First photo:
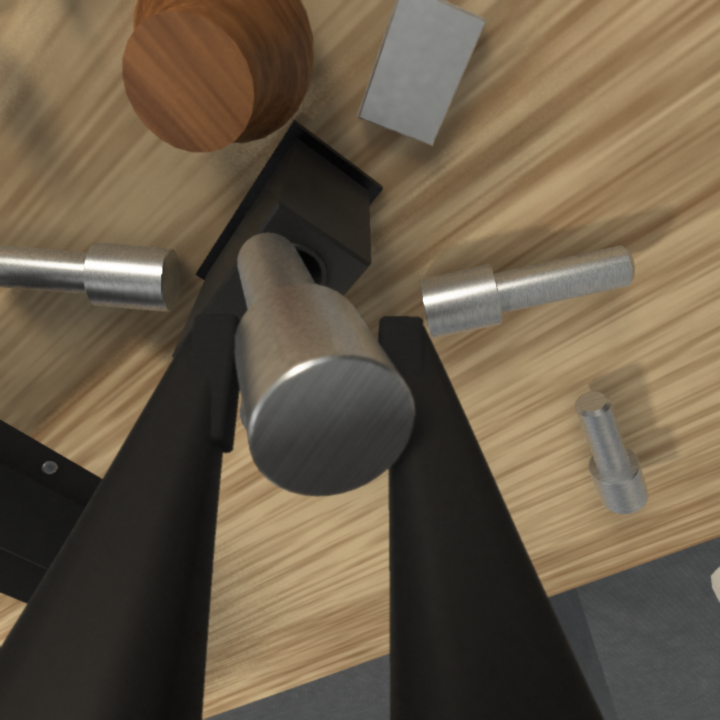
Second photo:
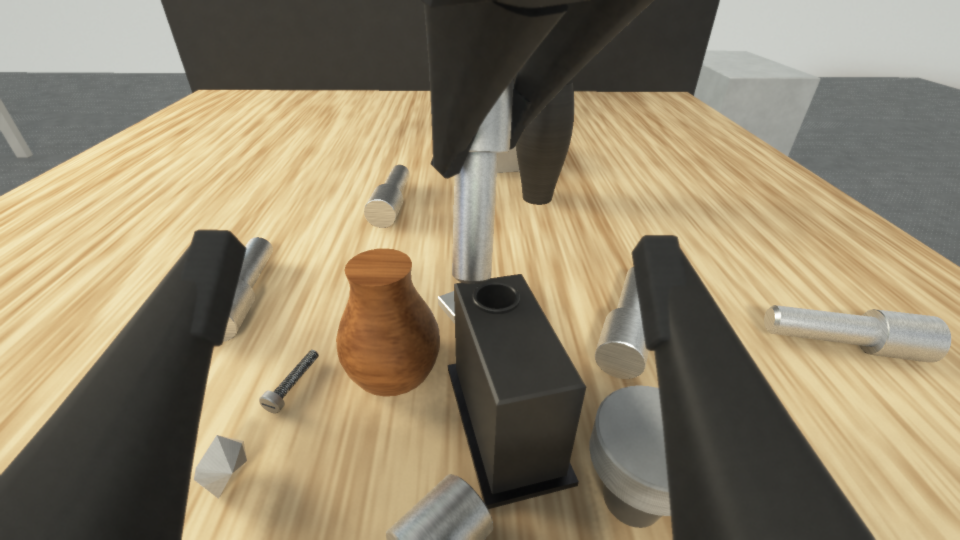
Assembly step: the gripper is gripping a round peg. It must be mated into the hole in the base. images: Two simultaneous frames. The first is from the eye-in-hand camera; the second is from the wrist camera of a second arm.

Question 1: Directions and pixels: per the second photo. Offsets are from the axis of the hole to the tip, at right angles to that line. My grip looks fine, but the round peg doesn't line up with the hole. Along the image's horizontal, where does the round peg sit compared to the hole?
To the left of it.
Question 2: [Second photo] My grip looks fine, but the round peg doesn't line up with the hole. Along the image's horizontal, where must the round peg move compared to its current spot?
To the right of it.
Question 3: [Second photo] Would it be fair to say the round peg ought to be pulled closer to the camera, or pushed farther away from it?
pulled
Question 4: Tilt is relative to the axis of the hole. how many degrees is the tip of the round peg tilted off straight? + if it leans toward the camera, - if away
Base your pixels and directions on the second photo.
+18°
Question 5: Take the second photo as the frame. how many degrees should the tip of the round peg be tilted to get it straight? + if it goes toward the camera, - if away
-18°
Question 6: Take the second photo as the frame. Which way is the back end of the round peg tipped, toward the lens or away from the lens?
Away from the lens
